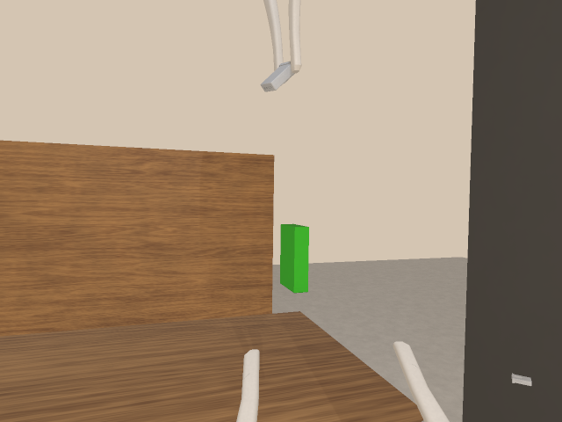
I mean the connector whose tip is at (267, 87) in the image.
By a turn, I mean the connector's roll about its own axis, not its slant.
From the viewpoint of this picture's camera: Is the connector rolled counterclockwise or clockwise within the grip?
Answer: clockwise
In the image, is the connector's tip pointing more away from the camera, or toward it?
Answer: toward
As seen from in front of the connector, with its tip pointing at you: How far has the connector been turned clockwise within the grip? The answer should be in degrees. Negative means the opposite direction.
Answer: 13.3
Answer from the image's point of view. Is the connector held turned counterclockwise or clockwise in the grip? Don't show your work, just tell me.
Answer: clockwise
